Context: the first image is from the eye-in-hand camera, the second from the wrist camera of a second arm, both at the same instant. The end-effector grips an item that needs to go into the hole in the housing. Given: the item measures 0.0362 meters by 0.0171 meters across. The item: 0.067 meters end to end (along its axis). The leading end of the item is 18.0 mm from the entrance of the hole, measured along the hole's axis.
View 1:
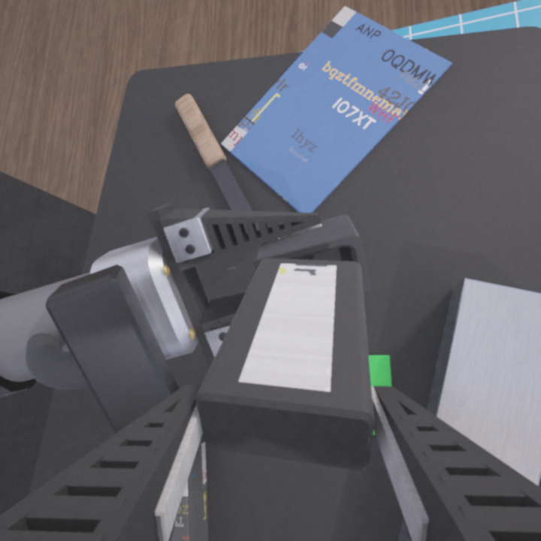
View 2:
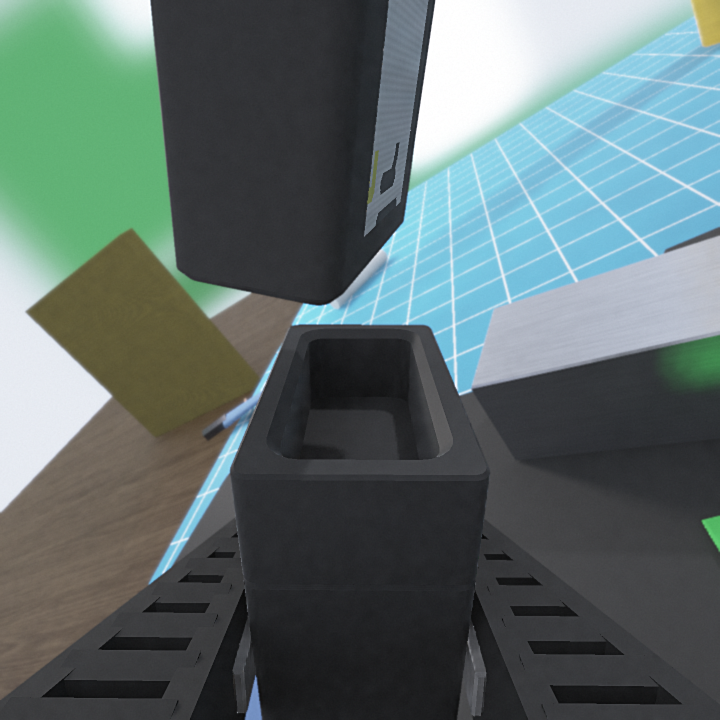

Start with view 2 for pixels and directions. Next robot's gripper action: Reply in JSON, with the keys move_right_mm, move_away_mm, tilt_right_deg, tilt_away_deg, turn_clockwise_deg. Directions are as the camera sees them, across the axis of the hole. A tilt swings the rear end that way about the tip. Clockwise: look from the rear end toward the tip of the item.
{"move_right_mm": 5.8, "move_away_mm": -0.5, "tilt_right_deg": -5, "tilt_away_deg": 7, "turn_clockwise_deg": -15}
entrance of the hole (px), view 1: (312, 276)
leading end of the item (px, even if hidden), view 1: (309, 279)
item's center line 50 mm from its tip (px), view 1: (291, 376)
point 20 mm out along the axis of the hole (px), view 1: (312, 295)
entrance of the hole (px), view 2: (359, 376)
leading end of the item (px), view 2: (313, 246)
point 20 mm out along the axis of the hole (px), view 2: (359, 229)
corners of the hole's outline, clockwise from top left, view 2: (309, 331), (410, 331), (444, 452), (274, 451)
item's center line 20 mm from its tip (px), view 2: (323, 58)
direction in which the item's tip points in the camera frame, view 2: [-0.09, 0.86, 0.50]
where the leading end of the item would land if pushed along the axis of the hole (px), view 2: (318, 375)
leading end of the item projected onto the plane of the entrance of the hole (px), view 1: (309, 263)

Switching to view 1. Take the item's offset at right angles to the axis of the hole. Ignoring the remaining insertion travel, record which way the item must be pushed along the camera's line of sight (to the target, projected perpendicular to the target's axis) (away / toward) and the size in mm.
Away, 5.7 mm

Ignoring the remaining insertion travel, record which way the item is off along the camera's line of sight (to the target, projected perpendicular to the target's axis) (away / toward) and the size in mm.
Toward, 5.7 mm
